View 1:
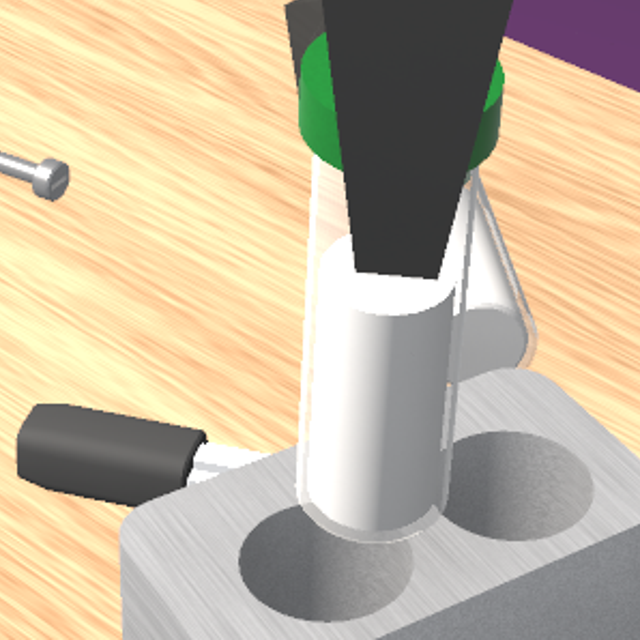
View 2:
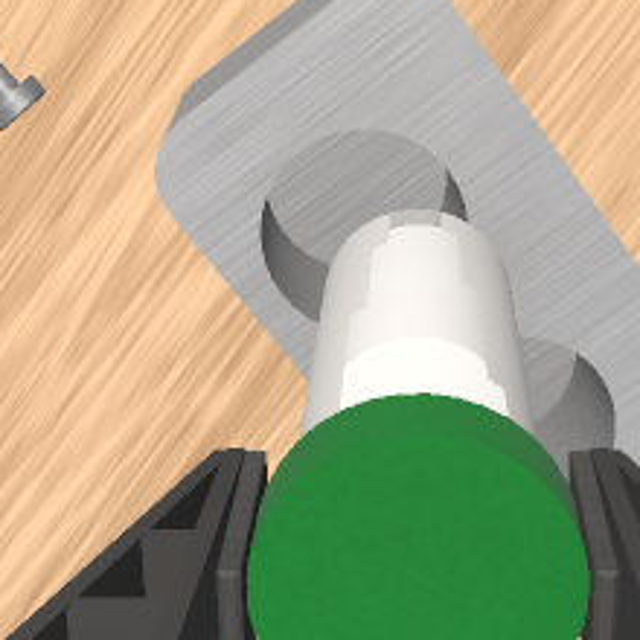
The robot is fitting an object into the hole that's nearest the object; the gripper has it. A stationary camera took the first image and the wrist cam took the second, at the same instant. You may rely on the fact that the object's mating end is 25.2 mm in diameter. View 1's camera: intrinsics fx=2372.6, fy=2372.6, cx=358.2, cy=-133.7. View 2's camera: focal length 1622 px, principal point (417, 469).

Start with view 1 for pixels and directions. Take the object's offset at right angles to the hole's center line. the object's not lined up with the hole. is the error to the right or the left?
to the right
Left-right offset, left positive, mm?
-7.3 mm
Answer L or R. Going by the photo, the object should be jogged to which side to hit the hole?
L
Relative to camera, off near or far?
Far
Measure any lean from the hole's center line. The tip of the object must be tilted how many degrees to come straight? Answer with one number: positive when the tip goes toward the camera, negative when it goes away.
+4°
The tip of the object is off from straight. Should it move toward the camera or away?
toward
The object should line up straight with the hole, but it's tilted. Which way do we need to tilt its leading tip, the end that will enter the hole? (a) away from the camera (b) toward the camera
b
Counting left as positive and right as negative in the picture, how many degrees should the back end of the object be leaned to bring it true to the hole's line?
2°
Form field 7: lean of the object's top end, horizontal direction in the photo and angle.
Right, 2°
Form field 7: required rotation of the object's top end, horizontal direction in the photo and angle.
Left, 2°
